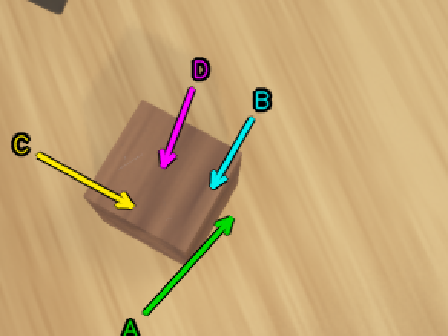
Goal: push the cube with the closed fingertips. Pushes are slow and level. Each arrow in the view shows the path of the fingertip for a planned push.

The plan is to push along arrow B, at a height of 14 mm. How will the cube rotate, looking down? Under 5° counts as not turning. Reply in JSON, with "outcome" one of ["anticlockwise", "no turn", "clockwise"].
{"outcome": "clockwise"}
